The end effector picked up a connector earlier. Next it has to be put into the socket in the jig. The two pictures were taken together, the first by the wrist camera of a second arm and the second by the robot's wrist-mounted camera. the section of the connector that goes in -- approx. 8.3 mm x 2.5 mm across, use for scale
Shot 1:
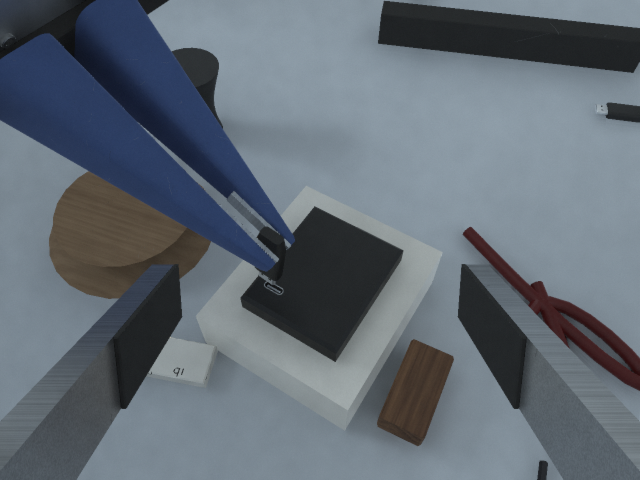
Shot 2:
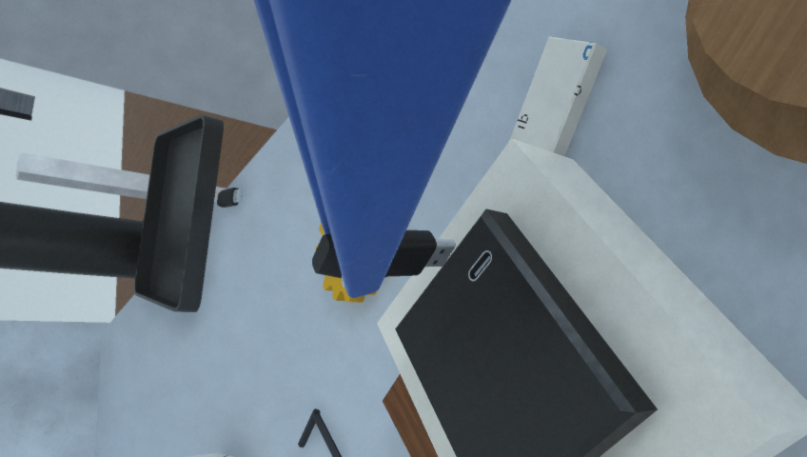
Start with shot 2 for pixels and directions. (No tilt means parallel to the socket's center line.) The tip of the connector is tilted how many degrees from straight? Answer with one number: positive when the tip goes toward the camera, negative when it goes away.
+4°
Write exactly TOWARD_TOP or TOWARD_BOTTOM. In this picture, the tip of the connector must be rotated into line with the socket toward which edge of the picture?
TOWARD_BOTTOM
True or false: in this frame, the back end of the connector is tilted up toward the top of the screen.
False
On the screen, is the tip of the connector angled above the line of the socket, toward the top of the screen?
Yes
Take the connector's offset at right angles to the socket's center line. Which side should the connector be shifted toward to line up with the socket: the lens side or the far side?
the lens side
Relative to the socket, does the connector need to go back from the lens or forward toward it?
Forward toward the lens, 1.3 mm.
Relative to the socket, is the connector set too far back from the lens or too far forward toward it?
Too far back from the lens, 1.3 mm.
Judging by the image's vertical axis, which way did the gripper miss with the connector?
Up
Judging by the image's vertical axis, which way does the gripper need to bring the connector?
Down
